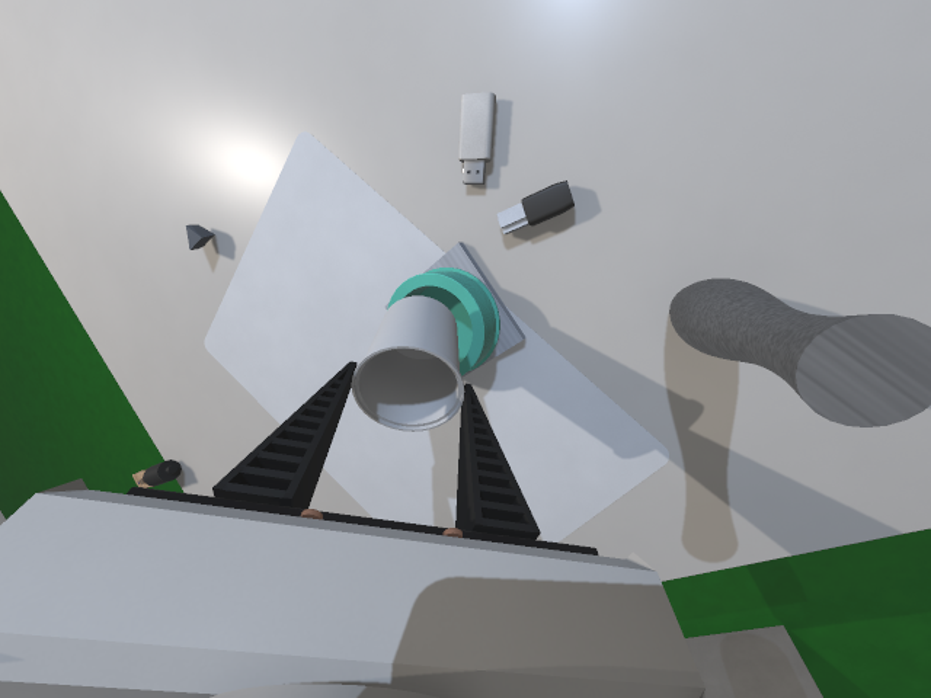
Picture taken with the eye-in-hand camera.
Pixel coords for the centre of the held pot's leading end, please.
(420, 329)

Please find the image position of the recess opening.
(432, 329)

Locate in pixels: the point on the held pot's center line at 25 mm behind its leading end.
(415, 356)

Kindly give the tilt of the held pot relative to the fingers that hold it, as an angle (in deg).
0

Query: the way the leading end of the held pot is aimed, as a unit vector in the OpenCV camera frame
[0.00, -0.57, 0.82]

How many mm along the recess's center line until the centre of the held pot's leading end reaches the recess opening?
16 mm

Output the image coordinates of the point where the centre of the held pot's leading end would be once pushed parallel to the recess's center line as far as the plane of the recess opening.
(434, 323)

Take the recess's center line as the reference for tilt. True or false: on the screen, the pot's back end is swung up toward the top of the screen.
False

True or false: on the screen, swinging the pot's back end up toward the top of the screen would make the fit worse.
False

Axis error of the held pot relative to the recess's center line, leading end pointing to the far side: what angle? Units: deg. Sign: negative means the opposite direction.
13

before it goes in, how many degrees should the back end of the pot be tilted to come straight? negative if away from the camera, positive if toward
-13°

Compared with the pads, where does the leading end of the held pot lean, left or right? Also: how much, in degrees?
0 deg

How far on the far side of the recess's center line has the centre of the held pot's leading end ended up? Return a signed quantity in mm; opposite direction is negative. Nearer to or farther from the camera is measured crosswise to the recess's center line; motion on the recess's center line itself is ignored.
-3

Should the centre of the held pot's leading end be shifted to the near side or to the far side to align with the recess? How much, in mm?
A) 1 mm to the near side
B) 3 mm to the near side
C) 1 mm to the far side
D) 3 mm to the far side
D
